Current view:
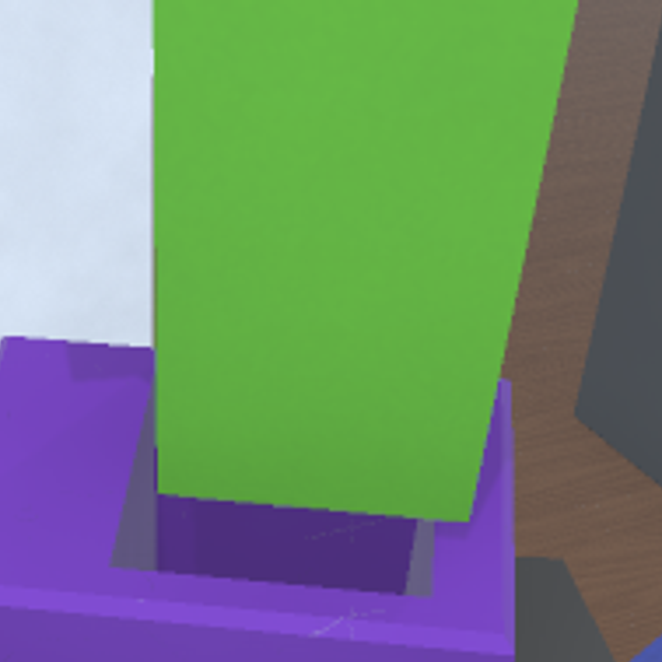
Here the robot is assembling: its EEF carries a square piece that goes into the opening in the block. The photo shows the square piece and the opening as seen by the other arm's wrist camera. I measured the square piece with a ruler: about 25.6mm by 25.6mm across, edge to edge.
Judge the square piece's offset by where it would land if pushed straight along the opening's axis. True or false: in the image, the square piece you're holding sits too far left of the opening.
False
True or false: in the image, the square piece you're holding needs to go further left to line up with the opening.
True
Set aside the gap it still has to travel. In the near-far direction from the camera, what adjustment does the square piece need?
Move it nearer the camera.
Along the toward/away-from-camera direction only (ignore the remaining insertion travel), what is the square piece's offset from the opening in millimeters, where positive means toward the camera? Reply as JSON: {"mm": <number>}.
{"mm": -6.6}
